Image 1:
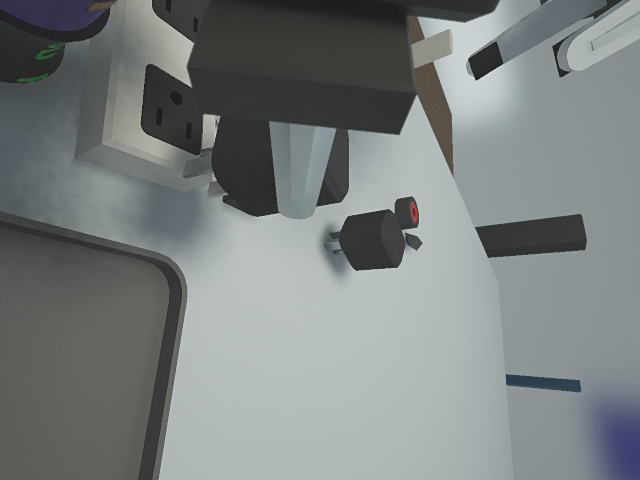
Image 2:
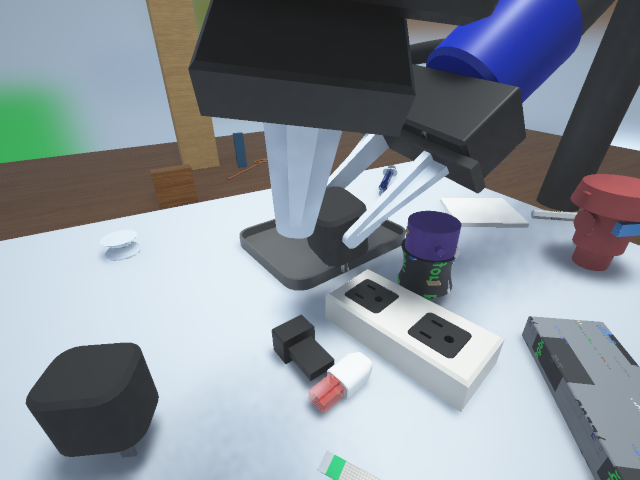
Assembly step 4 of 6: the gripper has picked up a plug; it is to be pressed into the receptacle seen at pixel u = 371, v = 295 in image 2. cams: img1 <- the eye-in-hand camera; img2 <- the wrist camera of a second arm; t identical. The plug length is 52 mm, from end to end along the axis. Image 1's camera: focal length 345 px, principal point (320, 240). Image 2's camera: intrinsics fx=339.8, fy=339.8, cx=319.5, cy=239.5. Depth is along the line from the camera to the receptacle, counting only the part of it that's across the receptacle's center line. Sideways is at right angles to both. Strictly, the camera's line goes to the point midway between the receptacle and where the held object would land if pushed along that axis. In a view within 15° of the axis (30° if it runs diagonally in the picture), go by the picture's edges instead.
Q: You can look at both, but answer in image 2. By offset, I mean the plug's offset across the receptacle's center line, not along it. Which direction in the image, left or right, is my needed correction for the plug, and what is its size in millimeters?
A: Right, 21.6 mm
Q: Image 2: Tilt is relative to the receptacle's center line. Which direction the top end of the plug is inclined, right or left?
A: It is inclined to the left.
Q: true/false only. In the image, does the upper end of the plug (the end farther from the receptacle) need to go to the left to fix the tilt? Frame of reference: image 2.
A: false
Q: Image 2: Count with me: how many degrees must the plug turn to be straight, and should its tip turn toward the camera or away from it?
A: 11 degrees, toward the camera.
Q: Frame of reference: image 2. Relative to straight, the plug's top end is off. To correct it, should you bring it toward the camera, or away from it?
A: away
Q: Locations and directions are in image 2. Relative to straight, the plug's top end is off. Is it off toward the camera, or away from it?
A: toward
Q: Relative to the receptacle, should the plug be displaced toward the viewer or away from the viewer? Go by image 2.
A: Toward the viewer
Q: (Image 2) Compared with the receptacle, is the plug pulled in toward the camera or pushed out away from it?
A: Pushed out
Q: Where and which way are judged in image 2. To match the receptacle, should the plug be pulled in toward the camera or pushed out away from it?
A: Pulled in
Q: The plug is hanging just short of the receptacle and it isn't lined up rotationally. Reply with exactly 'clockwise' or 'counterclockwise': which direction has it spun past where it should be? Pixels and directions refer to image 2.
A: clockwise
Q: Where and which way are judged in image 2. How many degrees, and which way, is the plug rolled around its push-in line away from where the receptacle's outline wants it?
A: 15° clockwise.
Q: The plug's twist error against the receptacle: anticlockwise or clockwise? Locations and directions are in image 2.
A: The twist error is clockwise.
